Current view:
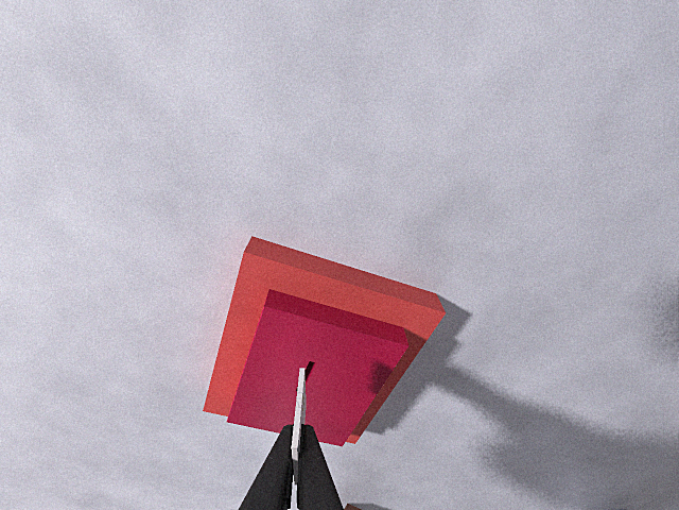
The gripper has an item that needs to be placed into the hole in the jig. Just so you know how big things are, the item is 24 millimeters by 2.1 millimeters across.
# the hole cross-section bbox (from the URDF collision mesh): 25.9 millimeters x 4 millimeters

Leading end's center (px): (303, 387)
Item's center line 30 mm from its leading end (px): (296, 461)
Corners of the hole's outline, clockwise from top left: (309, 361), (316, 362), (302, 392), (295, 391)
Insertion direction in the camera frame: [0.00, -0.48, 0.88]
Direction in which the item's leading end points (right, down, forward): [0.00, -0.48, 0.88]
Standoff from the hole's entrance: 25 mm
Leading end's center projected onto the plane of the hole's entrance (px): (307, 344)
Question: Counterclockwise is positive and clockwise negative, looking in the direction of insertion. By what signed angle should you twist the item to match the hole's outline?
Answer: -19°
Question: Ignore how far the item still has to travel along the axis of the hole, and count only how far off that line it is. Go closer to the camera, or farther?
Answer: Farther.
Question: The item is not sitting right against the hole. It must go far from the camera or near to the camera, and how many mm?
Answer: Far from the camera, by 25 mm.
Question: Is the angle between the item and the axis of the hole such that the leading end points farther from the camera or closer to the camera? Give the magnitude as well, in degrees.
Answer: 0°
